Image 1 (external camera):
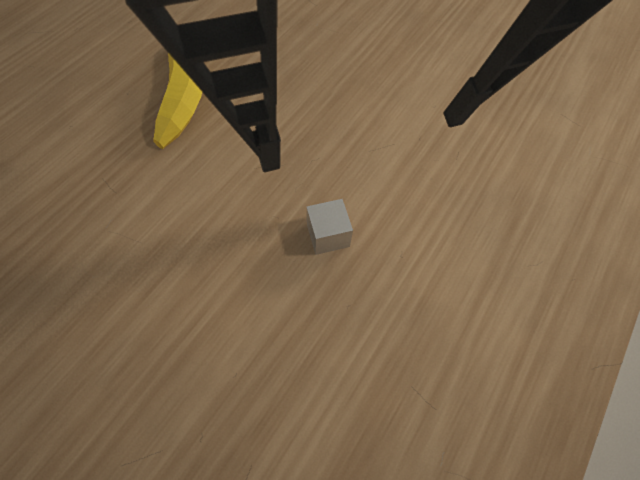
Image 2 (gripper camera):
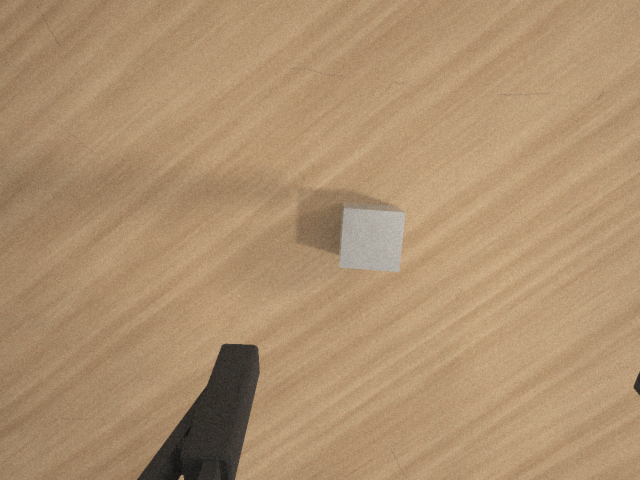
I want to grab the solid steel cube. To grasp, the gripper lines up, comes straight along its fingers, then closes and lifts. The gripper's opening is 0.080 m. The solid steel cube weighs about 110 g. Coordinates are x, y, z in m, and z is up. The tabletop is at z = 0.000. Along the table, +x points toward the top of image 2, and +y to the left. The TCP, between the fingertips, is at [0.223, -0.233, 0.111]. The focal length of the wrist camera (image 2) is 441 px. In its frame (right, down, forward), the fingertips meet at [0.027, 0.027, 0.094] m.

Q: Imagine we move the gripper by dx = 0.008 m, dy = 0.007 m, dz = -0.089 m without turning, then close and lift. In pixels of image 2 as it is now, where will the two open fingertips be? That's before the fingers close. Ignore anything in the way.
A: [278, 244] and [474, 249]

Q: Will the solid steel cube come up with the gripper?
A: Yes.
